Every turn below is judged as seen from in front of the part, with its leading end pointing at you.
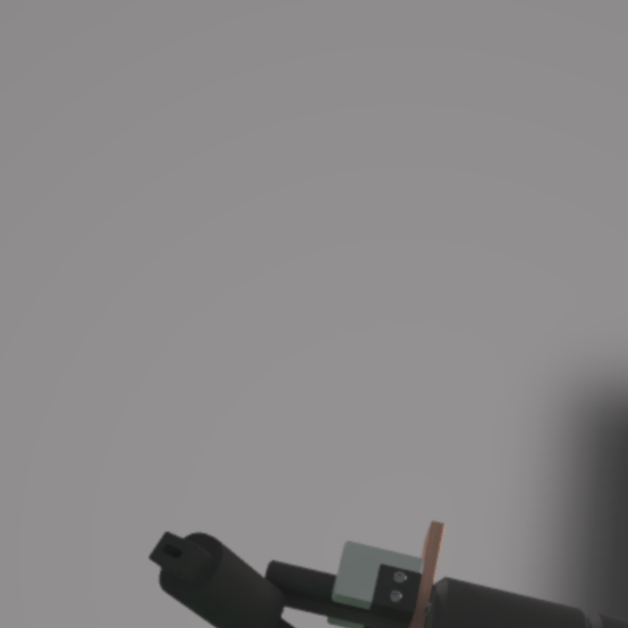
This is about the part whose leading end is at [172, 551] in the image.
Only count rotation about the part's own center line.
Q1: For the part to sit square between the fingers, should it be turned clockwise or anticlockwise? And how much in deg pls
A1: anticlockwise, 22°
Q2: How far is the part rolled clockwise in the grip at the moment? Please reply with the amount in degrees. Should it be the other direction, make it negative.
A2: 22
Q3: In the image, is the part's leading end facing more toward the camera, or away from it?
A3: toward
